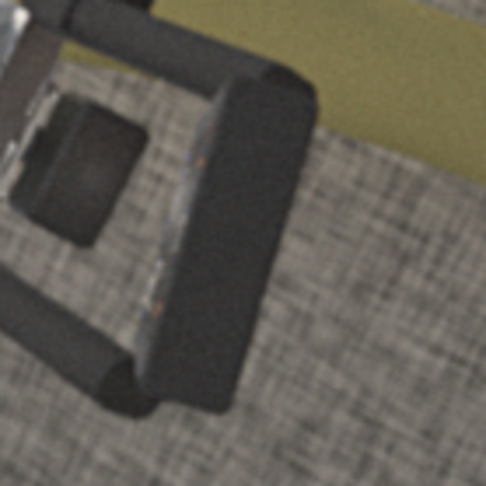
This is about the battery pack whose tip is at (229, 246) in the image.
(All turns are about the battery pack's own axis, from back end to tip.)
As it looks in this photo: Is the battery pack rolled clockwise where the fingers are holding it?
No

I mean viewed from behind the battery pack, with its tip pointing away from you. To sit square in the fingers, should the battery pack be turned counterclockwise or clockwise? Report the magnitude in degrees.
11° counterclockwise

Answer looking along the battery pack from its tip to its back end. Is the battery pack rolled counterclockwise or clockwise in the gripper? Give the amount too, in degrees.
11° counterclockwise
